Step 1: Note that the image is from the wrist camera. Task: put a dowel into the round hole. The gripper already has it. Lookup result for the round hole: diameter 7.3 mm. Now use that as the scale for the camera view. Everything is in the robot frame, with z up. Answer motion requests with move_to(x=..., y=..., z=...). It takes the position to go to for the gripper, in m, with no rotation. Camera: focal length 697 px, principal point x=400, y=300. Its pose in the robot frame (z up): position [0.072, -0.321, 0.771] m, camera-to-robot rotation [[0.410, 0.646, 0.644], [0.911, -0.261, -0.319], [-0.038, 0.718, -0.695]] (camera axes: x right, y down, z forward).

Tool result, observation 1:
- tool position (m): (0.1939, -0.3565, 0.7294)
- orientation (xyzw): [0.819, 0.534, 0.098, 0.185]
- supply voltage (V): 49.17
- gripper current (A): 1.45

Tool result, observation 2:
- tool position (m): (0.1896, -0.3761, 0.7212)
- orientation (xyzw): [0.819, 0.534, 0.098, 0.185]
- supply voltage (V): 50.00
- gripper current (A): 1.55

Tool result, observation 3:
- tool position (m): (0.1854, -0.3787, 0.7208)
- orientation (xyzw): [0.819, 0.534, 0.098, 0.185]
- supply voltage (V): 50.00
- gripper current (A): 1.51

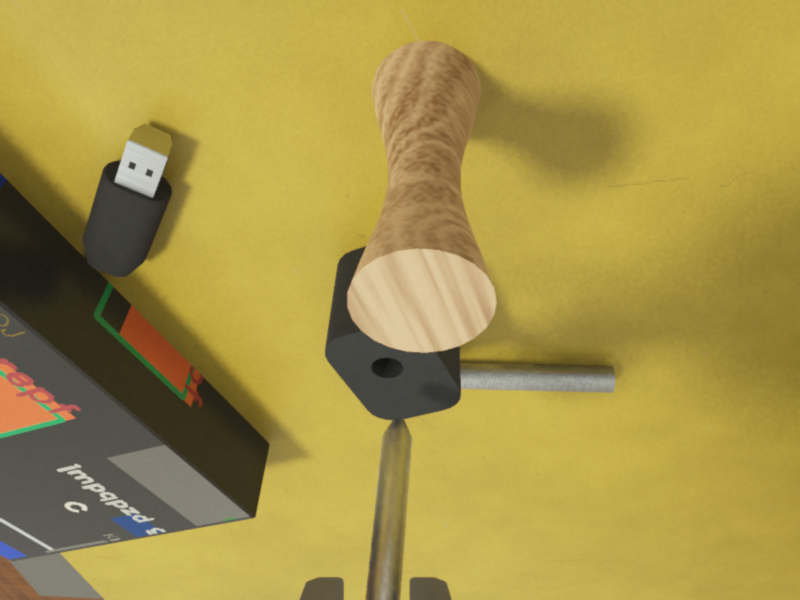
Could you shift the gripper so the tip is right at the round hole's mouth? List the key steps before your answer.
Now at (0.1854, -0.3787, 0.7208)
Move by (-0.0049, -0.0011, -0.0114)
x: 0.1854 - 0.0049 = 0.1805
y: -0.3787 - 0.0011 = -0.3798
z: 0.7208 - 0.0114 = 0.7094
So: move_to(x=0.1805, y=-0.3798, z=0.7094)
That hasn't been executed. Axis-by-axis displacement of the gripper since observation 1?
(-0.0085, -0.0222, -0.0086)
